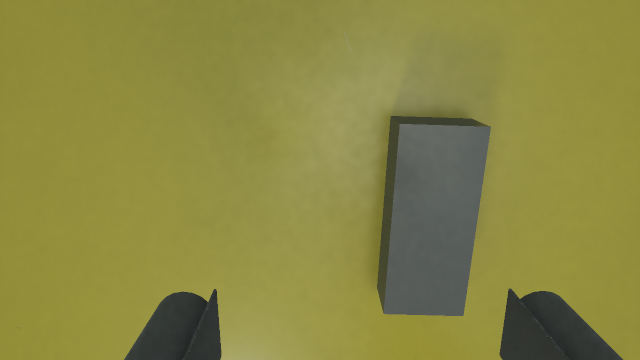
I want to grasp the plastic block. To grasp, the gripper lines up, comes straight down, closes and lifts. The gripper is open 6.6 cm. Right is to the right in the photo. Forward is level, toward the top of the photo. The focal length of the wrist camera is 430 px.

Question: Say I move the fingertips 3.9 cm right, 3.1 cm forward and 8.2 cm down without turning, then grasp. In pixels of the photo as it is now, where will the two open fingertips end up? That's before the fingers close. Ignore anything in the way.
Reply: (358, 129) and (526, 129)

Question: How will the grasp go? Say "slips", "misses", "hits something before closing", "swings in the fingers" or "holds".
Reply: holds
